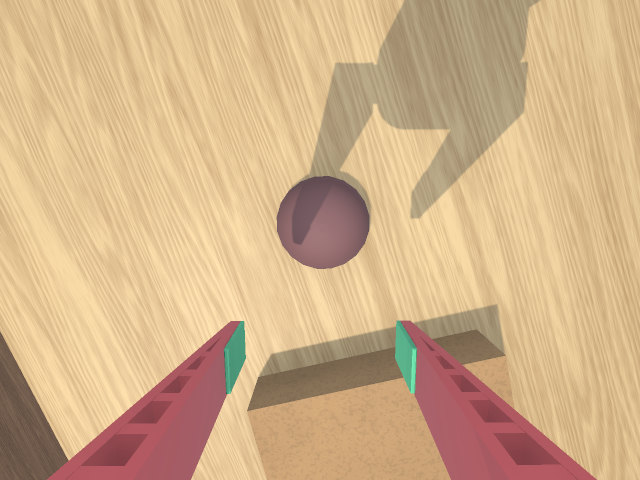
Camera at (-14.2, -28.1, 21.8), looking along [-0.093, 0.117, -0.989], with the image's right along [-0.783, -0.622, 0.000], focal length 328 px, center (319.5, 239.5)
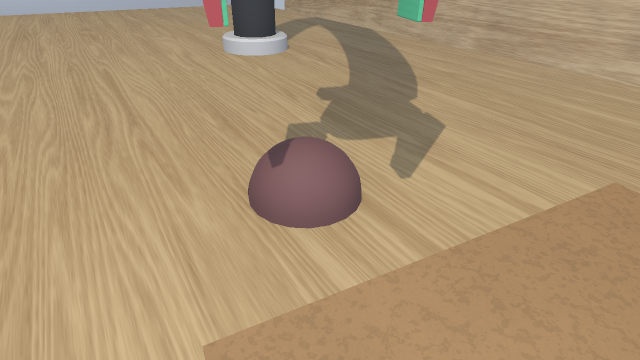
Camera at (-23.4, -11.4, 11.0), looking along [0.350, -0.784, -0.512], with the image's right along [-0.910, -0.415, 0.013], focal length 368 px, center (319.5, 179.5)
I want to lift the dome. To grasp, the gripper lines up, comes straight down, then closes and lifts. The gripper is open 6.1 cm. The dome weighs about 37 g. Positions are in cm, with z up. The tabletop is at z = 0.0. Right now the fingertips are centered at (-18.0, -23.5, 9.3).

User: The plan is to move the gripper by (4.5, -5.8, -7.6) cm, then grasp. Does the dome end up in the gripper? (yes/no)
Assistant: no
